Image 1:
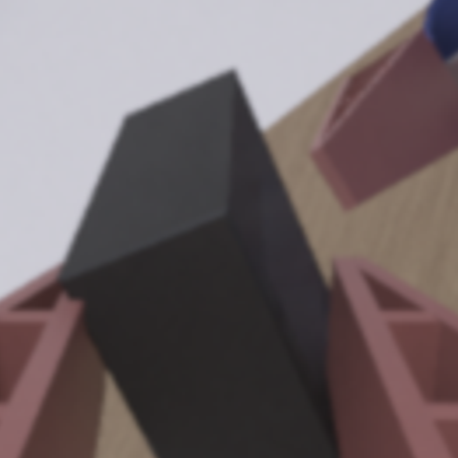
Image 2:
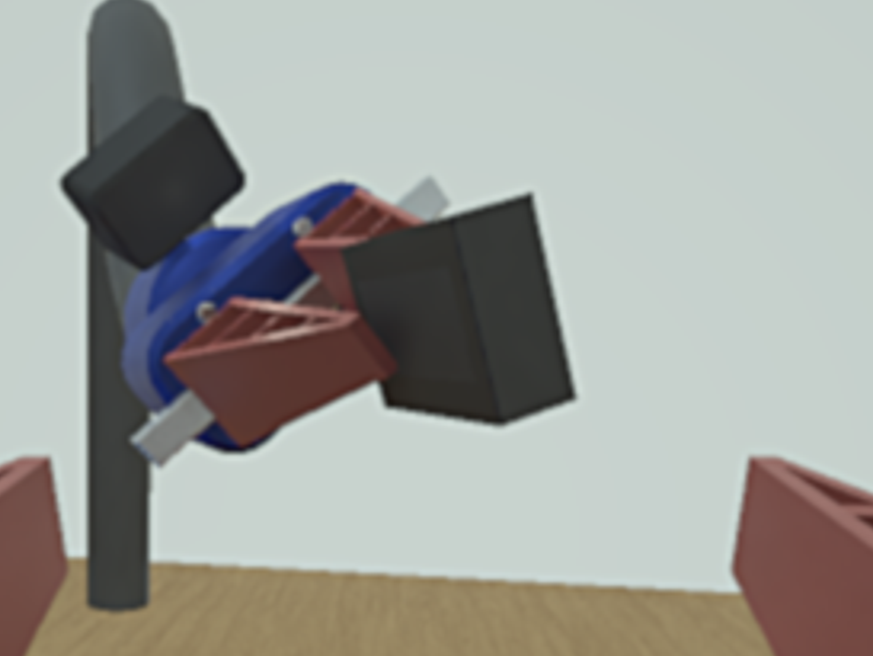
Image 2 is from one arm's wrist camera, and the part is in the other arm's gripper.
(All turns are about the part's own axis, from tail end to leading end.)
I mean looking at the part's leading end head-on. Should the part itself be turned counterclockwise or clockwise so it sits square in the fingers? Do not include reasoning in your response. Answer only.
Counterclockwise
